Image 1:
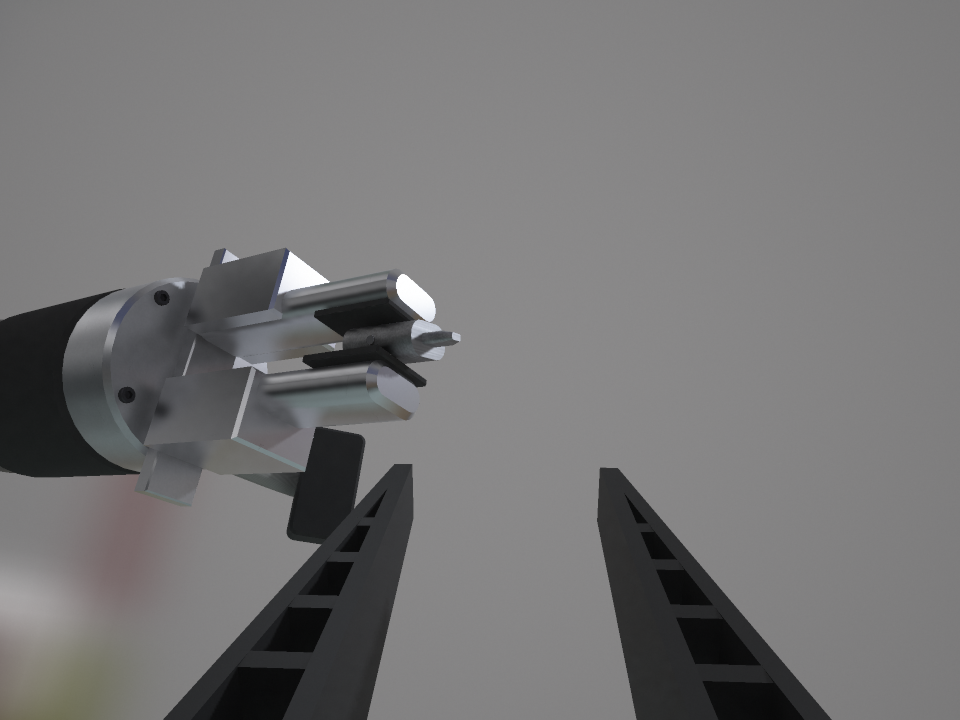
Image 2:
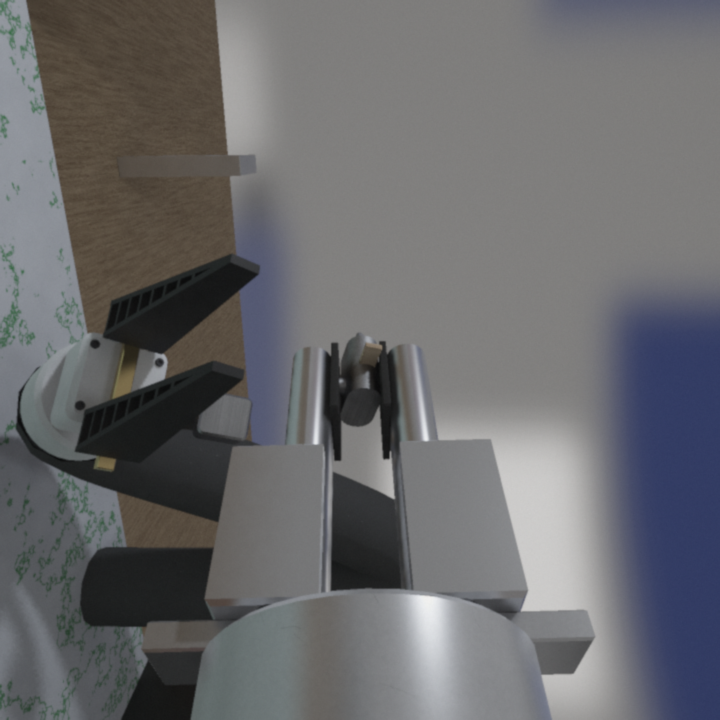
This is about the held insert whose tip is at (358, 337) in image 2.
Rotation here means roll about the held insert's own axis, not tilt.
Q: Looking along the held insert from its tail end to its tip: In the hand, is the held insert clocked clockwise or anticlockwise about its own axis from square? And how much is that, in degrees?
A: clockwise, 17°
